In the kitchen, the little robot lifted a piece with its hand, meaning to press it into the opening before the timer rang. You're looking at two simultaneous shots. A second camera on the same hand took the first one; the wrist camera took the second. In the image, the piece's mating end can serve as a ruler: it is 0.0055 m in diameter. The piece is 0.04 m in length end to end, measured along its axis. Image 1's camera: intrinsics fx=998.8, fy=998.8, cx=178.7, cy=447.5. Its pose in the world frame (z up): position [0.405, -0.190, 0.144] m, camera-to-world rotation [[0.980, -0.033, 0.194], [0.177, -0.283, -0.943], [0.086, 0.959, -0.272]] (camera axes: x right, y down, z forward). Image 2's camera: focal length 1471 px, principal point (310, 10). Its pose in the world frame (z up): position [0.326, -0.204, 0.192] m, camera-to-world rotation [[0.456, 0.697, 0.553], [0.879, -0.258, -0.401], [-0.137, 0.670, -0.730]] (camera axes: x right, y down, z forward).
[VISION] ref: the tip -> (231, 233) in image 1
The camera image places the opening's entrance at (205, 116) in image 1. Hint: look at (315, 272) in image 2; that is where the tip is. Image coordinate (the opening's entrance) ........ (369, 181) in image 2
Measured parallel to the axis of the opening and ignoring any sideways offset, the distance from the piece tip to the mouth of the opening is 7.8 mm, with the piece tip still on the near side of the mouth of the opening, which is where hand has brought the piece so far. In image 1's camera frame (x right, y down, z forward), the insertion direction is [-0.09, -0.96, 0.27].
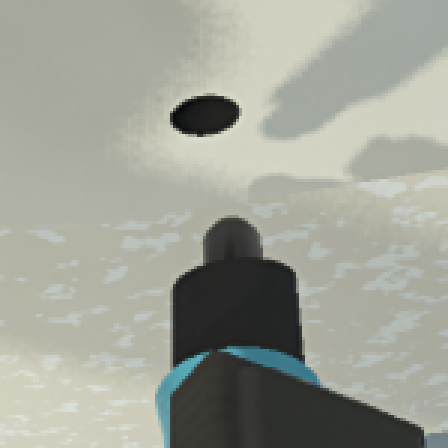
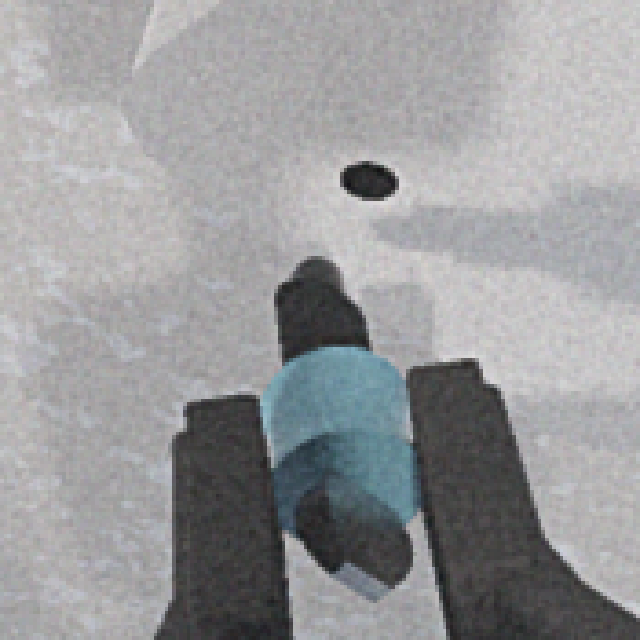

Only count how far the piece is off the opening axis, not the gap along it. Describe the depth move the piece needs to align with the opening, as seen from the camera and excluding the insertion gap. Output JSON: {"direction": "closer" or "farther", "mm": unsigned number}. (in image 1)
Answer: {"direction": "closer", "mm": 7.4}

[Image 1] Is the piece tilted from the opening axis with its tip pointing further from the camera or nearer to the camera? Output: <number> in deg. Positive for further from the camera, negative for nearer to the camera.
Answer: +20

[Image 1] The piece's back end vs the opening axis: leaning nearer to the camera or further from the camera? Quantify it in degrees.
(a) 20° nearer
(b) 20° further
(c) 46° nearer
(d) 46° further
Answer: a

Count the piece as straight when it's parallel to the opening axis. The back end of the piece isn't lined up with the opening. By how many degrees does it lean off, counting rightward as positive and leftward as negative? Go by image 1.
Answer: -3°

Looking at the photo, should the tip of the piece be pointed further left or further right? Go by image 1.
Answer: It should be pointed further left.
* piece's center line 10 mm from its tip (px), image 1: (235, 312)
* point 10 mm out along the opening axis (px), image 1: (216, 218)
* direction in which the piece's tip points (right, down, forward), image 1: [0.00, -0.81, 0.58]
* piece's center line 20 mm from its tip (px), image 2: (335, 406)
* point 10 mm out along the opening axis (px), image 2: (358, 258)
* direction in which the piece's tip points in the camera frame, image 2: [-0.09, -0.45, 0.89]
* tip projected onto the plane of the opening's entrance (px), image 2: (324, 214)
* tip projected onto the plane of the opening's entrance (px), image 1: (223, 160)

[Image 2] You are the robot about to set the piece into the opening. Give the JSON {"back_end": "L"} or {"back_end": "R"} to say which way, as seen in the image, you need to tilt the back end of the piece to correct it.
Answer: {"back_end": "L"}

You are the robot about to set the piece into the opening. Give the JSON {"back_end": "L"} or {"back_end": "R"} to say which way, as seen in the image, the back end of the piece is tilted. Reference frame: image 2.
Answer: {"back_end": "R"}
